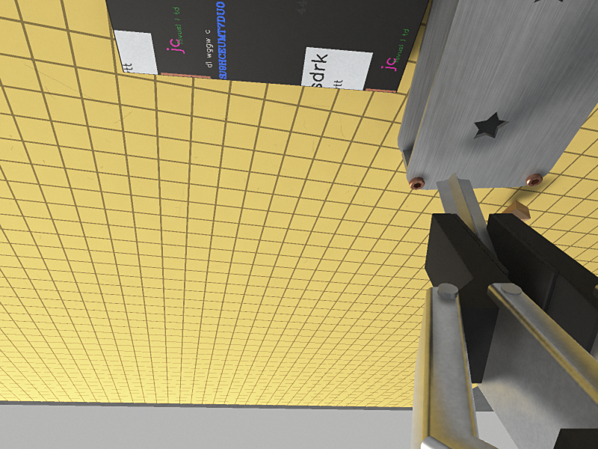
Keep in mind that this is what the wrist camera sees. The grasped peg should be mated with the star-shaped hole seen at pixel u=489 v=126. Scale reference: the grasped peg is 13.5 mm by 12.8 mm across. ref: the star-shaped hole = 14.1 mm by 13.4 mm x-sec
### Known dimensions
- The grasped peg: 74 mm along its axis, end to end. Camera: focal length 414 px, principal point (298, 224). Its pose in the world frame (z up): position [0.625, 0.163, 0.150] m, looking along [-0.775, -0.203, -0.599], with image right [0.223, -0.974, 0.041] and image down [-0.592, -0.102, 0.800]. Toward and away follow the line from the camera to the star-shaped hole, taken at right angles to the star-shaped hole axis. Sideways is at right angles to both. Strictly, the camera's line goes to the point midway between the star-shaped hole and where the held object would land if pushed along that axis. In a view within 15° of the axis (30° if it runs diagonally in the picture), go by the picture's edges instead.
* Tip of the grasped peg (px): (451, 183)
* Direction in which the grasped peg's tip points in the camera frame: [0.00, -0.76, 0.65]
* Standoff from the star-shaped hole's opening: 10.1 mm
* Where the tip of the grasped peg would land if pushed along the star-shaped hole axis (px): (444, 165)
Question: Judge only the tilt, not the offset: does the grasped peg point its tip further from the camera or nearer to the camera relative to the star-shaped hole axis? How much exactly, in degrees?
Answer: 4 degrees further
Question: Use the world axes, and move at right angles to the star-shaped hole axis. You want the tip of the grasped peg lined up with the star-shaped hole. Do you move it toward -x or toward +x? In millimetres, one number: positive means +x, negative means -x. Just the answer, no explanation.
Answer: 22.9
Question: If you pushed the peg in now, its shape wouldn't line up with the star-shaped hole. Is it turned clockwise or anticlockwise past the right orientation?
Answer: It's turned anticlockwise past it.
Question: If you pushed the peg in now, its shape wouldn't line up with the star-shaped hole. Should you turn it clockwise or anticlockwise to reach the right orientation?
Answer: Turn it clockwise.
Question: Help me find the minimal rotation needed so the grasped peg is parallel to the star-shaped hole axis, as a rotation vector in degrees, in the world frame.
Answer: [3, -3, 0]
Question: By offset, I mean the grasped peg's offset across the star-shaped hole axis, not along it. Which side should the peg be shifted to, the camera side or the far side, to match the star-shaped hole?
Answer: The camera side, 11.4 mm.
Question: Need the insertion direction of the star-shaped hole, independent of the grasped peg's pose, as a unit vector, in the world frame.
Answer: [0.00, 0.00, -1.00]
